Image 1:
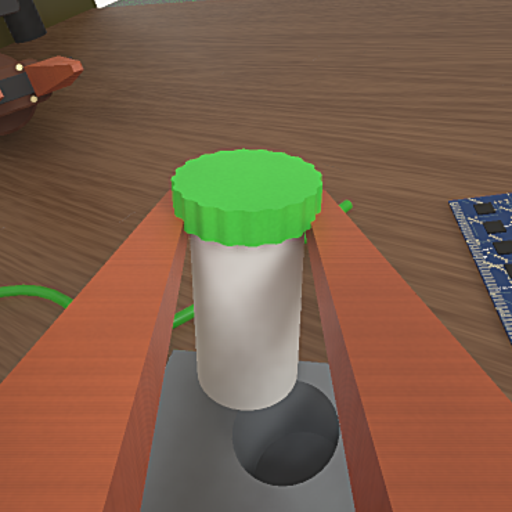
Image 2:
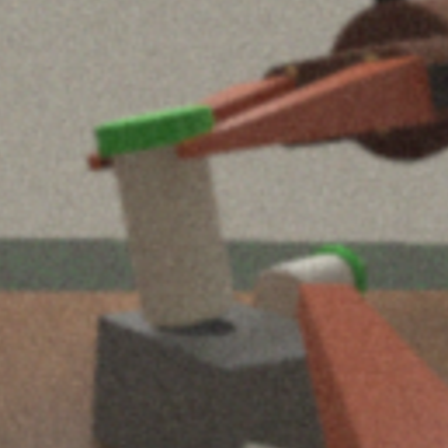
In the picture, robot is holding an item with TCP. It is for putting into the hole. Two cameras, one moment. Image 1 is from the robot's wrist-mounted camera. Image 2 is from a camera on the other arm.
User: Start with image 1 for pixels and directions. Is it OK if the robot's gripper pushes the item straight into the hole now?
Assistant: Not yet. Tilt the item's back end 14° left and 5° to the near side, pivoting on its tip. Move the item 4.7 mm right and 15.5 mm to the near side. Then slide it straight in.

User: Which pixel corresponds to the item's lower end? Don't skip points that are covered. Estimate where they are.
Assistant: [247, 371]

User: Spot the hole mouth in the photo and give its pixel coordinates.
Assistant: [284, 428]

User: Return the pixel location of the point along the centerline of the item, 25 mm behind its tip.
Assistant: [247, 298]

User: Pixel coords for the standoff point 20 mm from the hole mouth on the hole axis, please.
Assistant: [270, 381]

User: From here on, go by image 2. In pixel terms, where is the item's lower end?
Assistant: [189, 315]

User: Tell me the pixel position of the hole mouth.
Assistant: [191, 324]

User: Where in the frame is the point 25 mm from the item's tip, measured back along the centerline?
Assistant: [174, 233]

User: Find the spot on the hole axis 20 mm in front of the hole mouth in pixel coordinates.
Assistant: [196, 261]

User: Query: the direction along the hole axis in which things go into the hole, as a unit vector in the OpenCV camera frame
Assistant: [-0.06, 0.98, 0.18]

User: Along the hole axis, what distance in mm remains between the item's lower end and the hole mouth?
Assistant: 6.8 mm

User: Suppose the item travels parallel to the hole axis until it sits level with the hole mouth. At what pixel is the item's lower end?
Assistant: [188, 337]

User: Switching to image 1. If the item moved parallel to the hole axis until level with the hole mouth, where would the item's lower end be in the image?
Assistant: [252, 385]

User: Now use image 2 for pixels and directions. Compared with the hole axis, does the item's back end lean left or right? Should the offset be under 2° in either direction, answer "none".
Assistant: left
